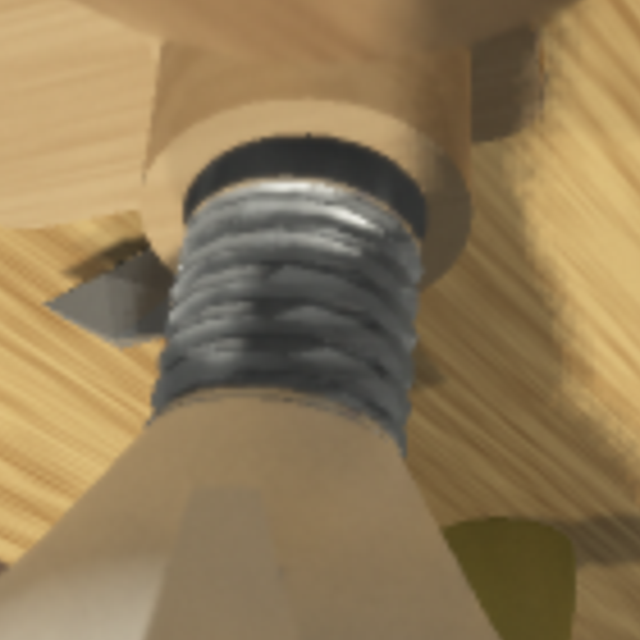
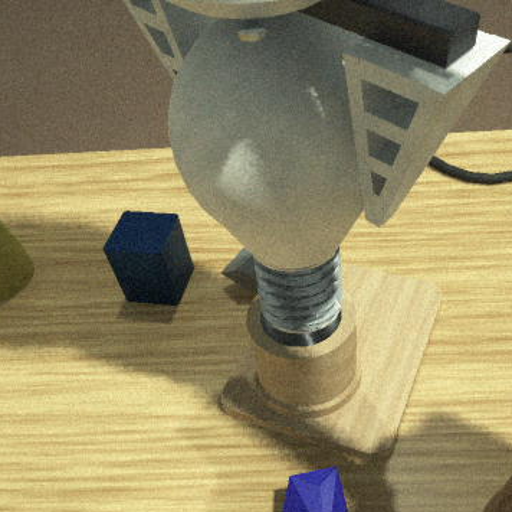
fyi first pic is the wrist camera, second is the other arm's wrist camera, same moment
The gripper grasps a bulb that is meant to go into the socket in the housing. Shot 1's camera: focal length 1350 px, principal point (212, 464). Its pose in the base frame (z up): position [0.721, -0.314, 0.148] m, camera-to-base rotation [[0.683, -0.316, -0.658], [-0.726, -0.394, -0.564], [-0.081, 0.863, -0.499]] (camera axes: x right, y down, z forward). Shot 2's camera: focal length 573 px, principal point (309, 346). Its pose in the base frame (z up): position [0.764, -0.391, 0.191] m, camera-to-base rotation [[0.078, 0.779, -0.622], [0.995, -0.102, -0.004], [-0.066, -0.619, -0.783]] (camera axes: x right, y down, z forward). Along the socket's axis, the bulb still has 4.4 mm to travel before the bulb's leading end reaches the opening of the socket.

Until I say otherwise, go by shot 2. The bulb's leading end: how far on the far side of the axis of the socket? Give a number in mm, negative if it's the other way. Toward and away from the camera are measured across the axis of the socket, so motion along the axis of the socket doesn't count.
-0.6
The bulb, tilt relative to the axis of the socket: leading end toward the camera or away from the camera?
toward
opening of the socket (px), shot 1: (304, 221)
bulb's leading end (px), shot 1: (302, 248)
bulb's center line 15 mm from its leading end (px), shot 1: (285, 369)
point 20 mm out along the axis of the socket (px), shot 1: (294, 374)
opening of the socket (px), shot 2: (300, 315)
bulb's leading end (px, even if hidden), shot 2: (301, 307)
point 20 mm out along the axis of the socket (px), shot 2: (295, 270)
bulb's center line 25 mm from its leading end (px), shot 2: (295, 242)
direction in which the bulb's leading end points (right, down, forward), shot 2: [0.07, 0.68, 0.73]
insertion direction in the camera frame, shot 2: [0.07, 0.62, 0.78]
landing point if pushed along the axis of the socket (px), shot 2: (303, 316)
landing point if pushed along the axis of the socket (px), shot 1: (304, 215)
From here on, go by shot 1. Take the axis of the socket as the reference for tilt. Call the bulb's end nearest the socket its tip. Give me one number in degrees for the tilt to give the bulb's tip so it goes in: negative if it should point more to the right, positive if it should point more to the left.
+3.7°
